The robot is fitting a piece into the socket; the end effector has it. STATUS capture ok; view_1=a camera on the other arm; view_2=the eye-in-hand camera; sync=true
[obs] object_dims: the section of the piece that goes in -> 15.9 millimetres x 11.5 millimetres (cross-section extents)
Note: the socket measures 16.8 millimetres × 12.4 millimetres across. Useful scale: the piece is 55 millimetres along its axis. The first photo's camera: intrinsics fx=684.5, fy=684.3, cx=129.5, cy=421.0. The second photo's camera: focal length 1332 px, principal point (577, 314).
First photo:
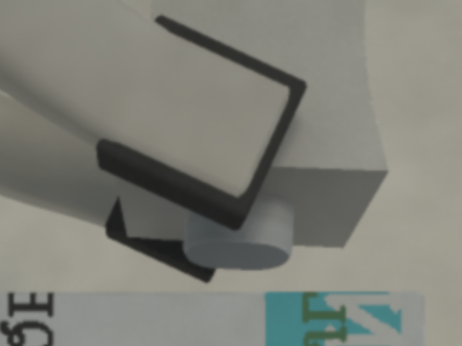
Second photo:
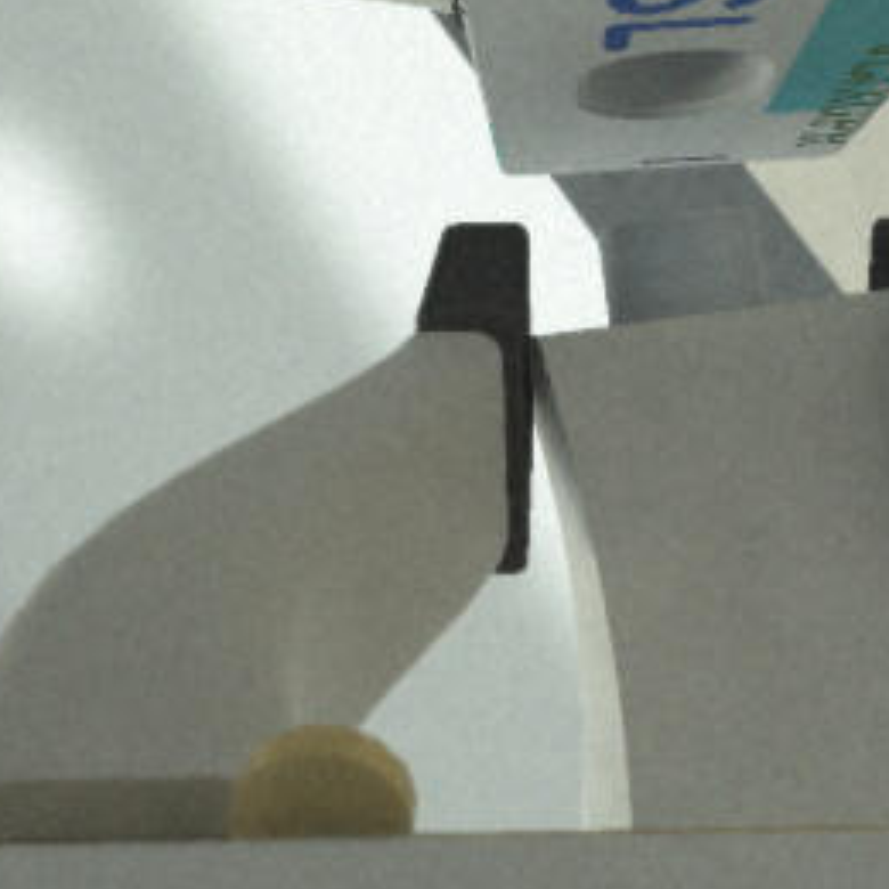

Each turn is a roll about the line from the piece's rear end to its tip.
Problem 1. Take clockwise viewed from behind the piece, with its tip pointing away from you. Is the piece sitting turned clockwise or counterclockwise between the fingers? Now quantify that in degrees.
5.5° clockwise

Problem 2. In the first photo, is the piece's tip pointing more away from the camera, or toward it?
toward

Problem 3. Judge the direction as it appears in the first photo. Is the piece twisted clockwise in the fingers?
no
